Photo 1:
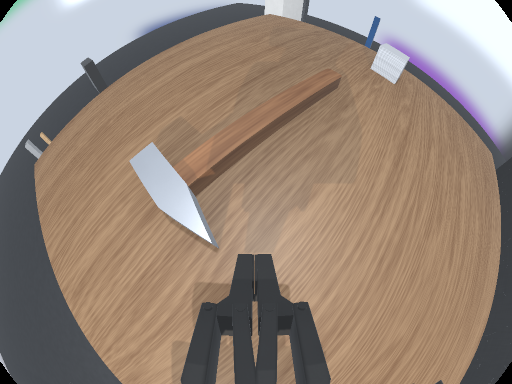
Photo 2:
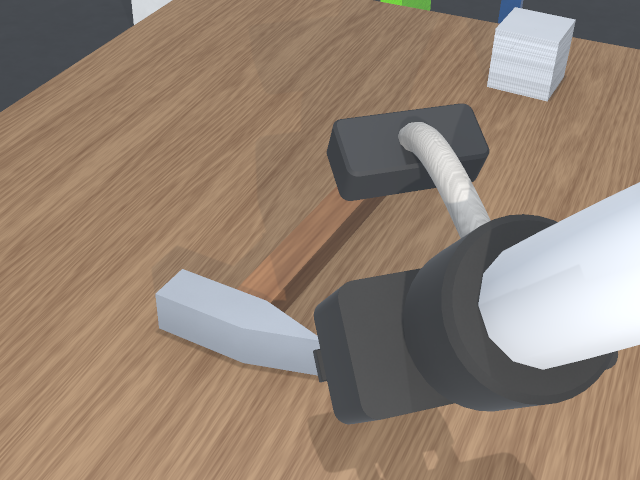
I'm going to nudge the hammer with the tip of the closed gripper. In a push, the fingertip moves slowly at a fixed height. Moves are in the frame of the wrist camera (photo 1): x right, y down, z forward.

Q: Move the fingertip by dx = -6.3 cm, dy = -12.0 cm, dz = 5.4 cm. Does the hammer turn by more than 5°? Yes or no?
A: Yes
